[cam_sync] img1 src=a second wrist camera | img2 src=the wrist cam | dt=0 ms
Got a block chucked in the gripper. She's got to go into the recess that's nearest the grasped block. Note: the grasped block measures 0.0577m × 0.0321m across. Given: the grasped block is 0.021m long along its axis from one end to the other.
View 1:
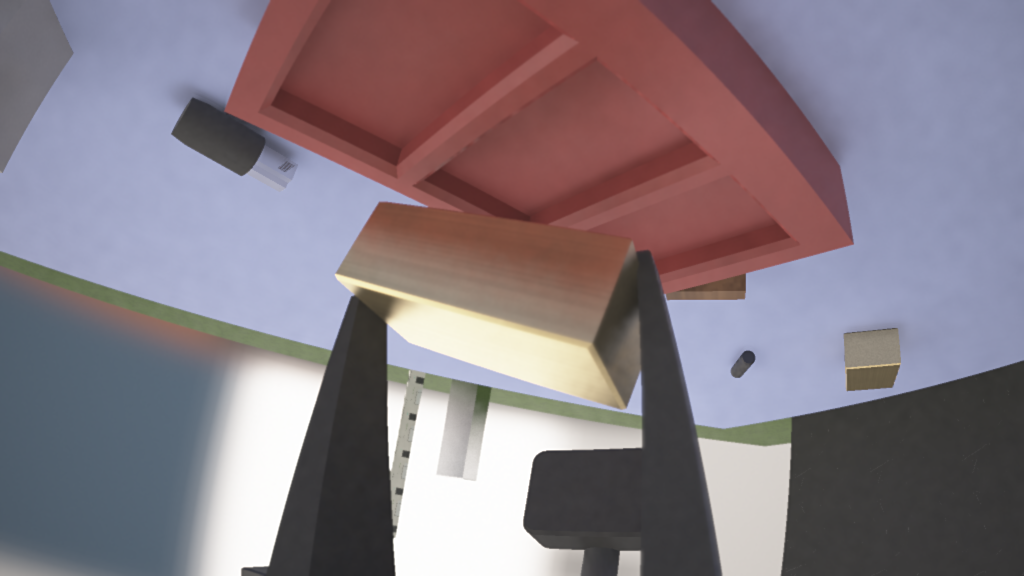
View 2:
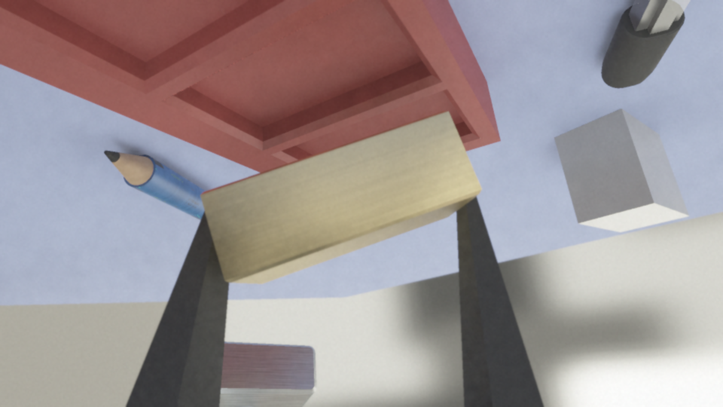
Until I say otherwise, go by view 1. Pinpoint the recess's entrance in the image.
(553, 173)

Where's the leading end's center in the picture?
(516, 259)

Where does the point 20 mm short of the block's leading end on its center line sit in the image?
(476, 342)

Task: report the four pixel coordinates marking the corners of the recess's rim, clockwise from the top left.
(422, 186), (596, 67), (708, 163), (526, 239)

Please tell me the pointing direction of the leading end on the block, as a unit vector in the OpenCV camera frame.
[0.40, -0.84, 0.36]

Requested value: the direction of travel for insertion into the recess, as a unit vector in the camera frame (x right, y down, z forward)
[0.14, -0.92, 0.37]

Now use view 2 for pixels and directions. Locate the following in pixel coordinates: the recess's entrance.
(304, 91)

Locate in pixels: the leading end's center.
(330, 169)

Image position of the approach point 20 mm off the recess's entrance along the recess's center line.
(309, 158)

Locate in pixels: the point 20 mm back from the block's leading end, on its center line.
(356, 242)

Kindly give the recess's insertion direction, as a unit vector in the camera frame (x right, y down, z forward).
[-0.10, -0.94, 0.31]

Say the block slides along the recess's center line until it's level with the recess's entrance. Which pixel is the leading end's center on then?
(323, 93)

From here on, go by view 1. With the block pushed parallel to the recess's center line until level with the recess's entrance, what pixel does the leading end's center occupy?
(530, 171)

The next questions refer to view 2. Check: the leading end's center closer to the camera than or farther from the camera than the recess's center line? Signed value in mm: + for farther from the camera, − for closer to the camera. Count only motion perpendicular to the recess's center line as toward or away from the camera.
1

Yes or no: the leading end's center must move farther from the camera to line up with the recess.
No

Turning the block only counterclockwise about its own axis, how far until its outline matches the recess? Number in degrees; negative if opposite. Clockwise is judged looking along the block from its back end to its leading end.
28

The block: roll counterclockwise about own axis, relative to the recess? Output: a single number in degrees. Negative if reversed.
-28

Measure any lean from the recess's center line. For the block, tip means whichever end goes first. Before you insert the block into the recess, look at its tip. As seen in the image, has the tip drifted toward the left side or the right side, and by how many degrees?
The left side, 14 degrees

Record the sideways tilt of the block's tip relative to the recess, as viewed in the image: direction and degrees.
Left, 14°

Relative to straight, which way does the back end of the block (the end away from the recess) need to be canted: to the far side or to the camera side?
Camera side

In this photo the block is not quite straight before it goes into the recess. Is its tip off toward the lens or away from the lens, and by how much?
Toward the lens, 6°

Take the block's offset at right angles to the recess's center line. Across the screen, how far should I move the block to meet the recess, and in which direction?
5 mm to the left

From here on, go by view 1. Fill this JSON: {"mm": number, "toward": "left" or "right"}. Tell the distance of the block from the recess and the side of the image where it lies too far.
{"mm": 5, "toward": "left"}

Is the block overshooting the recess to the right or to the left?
left
